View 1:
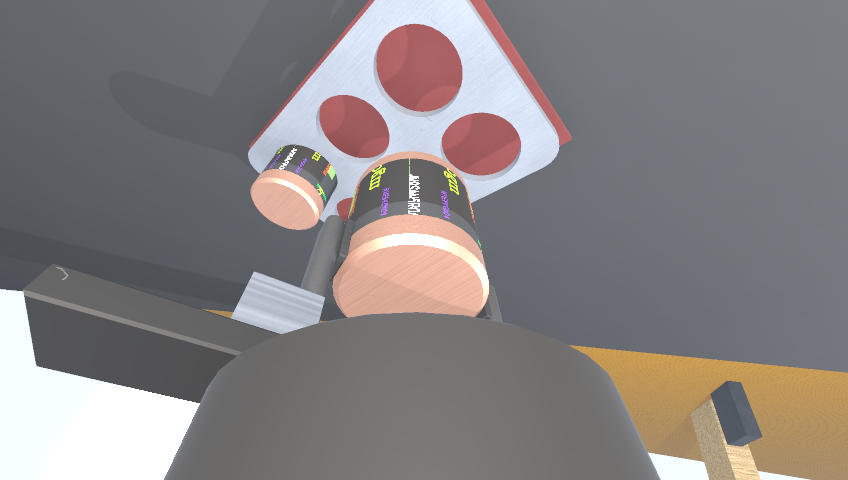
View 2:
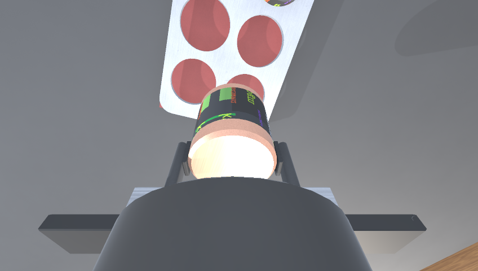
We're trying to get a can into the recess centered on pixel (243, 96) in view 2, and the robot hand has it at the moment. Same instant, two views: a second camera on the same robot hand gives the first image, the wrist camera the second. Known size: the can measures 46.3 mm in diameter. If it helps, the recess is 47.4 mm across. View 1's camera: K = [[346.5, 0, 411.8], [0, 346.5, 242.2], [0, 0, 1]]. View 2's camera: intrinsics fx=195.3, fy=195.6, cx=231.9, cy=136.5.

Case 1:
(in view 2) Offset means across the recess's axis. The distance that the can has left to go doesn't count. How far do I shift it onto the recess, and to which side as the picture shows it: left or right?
19.3 mm to the right
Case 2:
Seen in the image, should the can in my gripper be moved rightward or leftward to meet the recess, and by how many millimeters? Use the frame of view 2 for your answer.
Rightward, 19.3 mm
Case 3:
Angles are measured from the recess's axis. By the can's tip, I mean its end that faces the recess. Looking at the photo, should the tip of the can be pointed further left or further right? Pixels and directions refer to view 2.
It should be pointed further left.
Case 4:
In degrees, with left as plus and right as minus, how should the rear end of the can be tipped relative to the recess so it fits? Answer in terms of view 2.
-5°
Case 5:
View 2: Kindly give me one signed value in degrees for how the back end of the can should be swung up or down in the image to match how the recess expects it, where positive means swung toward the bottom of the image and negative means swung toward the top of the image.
-15°
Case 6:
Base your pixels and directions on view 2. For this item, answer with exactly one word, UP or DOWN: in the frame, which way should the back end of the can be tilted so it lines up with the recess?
UP
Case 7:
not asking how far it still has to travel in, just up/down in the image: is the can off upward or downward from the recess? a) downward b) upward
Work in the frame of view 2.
b
